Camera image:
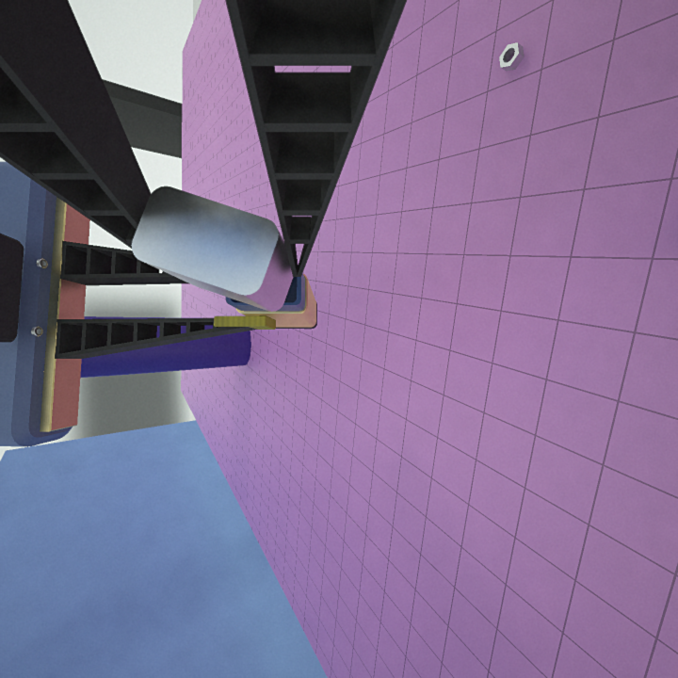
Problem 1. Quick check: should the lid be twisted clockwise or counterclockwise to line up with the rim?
counterclockwise
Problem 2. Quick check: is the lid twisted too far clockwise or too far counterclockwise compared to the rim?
clockwise
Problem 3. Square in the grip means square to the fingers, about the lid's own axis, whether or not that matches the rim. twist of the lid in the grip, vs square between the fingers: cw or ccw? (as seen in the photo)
cw
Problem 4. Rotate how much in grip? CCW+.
+19°
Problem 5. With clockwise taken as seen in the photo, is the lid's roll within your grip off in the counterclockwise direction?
No
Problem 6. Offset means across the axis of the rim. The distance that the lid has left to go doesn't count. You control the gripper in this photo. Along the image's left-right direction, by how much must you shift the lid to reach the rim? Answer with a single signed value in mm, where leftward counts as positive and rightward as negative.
-2.6 mm
